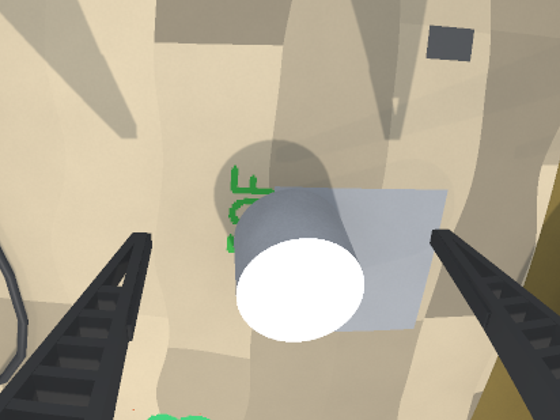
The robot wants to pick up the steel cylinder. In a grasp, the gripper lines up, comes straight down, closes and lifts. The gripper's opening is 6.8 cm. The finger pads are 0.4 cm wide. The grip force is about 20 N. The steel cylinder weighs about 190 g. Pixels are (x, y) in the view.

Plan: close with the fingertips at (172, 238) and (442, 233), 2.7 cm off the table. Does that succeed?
No
